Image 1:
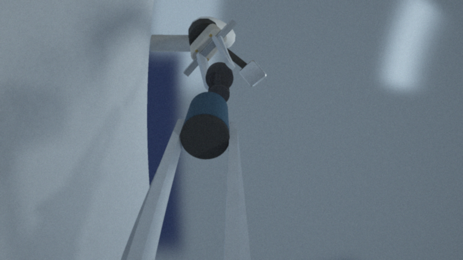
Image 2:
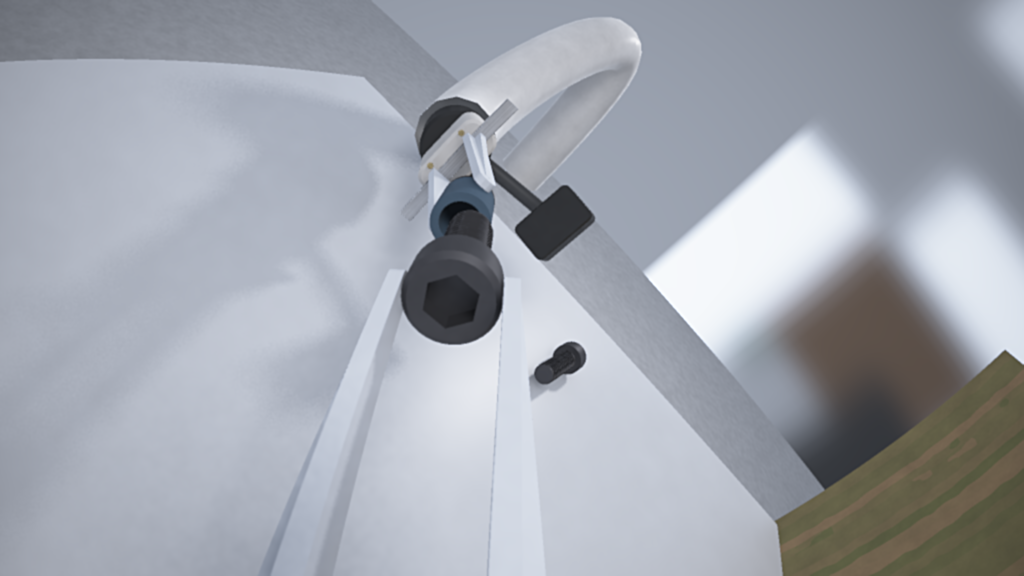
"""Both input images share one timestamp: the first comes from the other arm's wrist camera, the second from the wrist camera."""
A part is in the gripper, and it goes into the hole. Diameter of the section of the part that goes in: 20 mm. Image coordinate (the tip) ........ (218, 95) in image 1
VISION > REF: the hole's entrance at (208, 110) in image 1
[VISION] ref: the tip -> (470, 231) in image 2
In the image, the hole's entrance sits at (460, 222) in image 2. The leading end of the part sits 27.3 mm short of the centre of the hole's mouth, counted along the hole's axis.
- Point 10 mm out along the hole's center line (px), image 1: (209, 105)
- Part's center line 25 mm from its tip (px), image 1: (219, 86)
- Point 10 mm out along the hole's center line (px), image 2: (458, 228)
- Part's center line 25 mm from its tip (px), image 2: (465, 250)
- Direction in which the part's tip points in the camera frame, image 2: [0.01, -0.38, 0.93]
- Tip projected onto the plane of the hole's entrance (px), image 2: (475, 216)
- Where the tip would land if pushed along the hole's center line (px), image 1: (218, 106)
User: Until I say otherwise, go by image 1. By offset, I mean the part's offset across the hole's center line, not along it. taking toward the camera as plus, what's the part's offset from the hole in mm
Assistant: +3.4 mm
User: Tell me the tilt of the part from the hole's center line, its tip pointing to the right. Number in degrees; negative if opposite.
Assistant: 0
